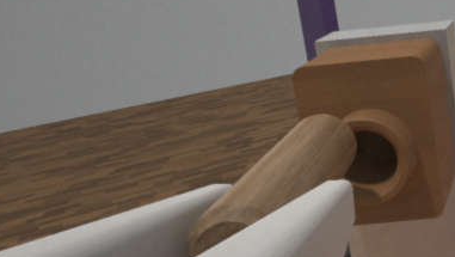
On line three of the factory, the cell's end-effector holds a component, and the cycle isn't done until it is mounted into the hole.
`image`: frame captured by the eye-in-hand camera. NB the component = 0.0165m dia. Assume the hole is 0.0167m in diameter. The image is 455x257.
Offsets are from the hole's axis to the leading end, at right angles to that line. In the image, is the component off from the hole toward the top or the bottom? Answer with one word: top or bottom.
top

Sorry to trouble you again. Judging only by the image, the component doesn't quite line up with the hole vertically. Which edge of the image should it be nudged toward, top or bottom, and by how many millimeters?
Bottom, 6.9 mm

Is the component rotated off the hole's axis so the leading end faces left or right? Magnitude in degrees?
4° left

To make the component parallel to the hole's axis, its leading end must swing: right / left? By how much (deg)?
4° right

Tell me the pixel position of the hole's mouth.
[364, 163]

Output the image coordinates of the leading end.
[325, 142]

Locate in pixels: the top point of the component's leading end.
[324, 119]

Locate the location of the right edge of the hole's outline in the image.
[395, 163]

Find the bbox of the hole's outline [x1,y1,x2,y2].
[332, 132, 395, 192]

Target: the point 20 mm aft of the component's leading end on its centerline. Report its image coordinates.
[298, 175]

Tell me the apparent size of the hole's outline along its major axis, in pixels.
64

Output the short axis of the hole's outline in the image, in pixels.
59

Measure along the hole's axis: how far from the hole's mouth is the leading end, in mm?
3.2 mm

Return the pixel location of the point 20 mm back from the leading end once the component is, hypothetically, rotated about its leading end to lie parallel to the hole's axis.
[291, 177]

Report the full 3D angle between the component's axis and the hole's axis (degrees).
4
